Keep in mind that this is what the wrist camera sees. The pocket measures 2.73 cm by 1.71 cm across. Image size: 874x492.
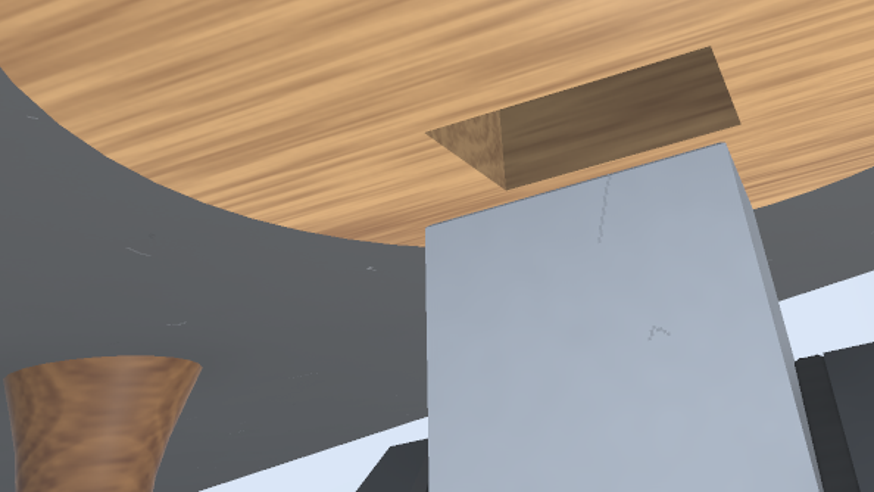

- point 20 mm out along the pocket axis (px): (626, 335)
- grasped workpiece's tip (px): (600, 214)
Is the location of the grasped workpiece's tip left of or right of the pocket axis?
left
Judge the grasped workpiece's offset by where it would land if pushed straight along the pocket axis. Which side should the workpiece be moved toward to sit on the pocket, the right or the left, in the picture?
right
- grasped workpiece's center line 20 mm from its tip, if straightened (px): (637, 459)
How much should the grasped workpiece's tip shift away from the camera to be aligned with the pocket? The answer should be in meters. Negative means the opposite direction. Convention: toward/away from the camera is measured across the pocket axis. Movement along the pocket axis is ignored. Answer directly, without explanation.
+0.001
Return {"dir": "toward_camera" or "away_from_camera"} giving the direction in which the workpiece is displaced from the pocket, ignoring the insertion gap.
{"dir": "toward_camera"}
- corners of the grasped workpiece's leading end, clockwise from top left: (425, 224), (724, 139), (752, 206), (506, 272)
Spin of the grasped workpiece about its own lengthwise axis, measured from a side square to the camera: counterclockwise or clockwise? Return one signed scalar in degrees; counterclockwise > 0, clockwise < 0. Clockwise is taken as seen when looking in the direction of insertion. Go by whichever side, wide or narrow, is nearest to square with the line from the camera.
+15
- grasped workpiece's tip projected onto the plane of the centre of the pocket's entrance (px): (587, 123)
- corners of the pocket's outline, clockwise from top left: (423, 132), (710, 45), (741, 124), (506, 190)
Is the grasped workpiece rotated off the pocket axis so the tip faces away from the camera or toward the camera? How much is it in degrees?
away, 2°
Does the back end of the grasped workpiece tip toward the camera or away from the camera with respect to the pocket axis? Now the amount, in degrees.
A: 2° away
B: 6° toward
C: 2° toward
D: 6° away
C
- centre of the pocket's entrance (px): (594, 128)
